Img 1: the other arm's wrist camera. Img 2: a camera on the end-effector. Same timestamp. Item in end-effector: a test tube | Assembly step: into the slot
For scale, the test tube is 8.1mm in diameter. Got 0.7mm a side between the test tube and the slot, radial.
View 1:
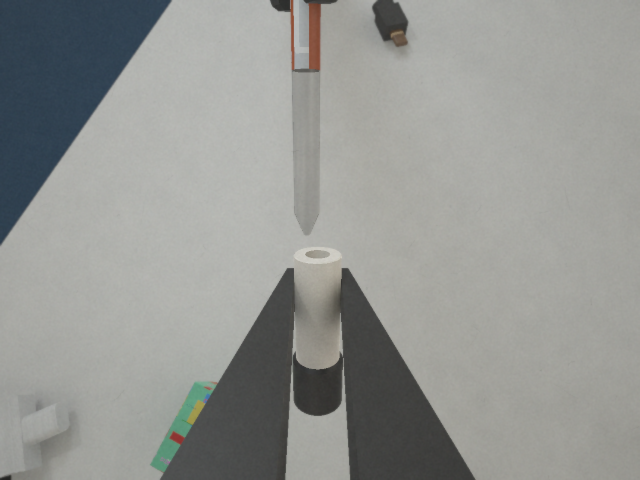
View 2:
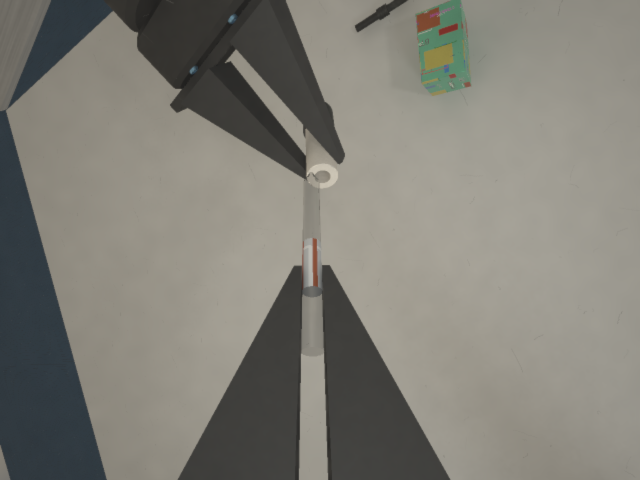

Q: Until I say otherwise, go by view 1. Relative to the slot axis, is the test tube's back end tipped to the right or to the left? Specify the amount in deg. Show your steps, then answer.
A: Leading end at [306, 234]
50 mm back along its center line: [305, 64]
If it were straight, that would be at [305, 65]
The difference has a component of 0.8 px to the right
At about 3.55 px/mm, that's 0.8 / 3.55 = 0.2 mm
Its back end leans asin(0.2 / 50) = 0° that way
So: 0°
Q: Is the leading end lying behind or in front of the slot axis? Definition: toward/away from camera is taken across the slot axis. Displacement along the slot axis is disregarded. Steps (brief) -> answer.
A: View 1: leading end at [306, 234], slot at [317, 254]
View 2: leading end at [311, 173], slot at [322, 176]
Let g be the gap along the axis, d the offset away from view 1's camera, and s the offset to the right in view 1
s ≈ -3.7 mm
In view 1 it looks 6.4 mm out along the axis: 0.94 g + 0.34 d + 0.01 s = 6.4
In view 2 it looks -5.7 mm across the axis (right is positive): 0.64 d - 0.77 s = -5.7
Solving: g = 11.7 mm, d = -13.4 mm
So: In front
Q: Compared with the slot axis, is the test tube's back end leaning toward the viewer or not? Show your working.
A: If it were straight, the test tube would be seen about 74° from end-on
It's seen about 72° from end-on
Its back end leans 74 - 72 = 2° toward the viewer, so its leading end points away from the viewer
So: Yes
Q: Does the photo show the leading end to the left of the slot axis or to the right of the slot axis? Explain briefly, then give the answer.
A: Leading end at [306, 234], slot at [317, 254]
Gap along the axis ≈ 11.6 mm
Pushed straight in, it lands at [307, 267]
Its miss has a component of 10.5 px to the left
Scale that way ≈ 2.8 px/mm
Offset = 10.5 / 2.8 = 3.8 mm
So: Left
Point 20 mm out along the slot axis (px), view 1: [317, 201]
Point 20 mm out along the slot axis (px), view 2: [324, 201]
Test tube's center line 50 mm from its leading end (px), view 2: [311, 247]
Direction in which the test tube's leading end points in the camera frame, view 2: [-0.02, -0.77, 0.64]
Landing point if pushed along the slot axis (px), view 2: [310, 159]
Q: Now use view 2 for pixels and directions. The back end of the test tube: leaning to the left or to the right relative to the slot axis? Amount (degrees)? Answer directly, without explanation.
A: Left, 1°
